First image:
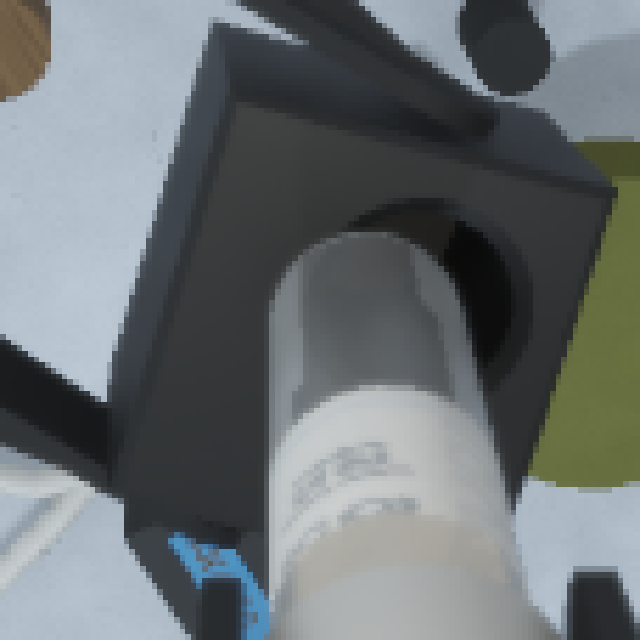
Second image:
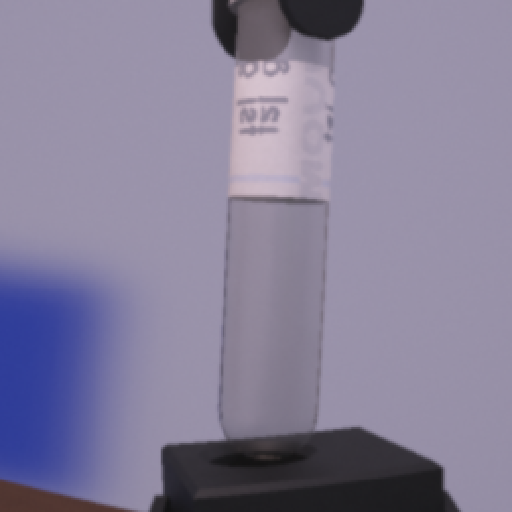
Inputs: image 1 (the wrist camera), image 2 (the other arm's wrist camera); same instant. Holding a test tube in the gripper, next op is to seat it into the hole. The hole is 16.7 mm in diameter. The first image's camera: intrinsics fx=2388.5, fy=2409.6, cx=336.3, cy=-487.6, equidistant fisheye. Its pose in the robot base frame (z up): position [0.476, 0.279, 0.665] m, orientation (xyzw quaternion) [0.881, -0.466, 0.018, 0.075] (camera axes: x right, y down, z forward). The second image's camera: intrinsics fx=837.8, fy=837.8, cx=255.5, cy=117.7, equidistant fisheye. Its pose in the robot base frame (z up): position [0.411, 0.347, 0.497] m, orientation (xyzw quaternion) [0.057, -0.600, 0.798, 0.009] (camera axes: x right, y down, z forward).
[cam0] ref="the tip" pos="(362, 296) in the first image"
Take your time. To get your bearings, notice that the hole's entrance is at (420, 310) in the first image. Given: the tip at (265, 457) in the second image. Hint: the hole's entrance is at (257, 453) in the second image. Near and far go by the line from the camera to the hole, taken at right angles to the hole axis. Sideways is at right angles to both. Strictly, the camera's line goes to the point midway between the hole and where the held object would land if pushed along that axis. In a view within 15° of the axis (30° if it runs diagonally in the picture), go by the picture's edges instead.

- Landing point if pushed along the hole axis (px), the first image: (362, 295)

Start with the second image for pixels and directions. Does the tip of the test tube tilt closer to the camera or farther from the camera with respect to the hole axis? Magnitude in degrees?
1° farther
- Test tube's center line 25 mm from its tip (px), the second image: (273, 304)
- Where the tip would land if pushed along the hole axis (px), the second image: (265, 459)

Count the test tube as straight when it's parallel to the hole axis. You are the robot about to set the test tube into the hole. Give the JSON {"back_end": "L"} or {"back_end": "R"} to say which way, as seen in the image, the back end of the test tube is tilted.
{"back_end": "R"}

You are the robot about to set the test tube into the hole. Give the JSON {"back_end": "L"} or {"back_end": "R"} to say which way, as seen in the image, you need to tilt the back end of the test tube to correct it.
{"back_end": "L"}
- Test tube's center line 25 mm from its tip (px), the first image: (375, 405)
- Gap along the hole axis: 0 mm
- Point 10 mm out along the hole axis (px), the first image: (435, 342)

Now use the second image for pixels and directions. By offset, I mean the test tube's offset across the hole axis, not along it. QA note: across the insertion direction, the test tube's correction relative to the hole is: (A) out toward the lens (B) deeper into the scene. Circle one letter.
B

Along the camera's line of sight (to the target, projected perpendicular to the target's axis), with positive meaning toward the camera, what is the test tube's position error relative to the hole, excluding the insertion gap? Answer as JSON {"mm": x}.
{"mm": 5}
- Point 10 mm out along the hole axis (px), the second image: (254, 394)
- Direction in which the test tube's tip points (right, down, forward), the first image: [-0.03, -0.01, 1.00]

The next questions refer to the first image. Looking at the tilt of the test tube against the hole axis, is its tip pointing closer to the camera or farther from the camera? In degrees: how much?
2° closer

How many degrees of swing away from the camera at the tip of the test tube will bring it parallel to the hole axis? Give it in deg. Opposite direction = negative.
2

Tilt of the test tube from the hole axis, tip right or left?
Right

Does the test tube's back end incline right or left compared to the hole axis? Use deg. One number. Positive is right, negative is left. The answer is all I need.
-5
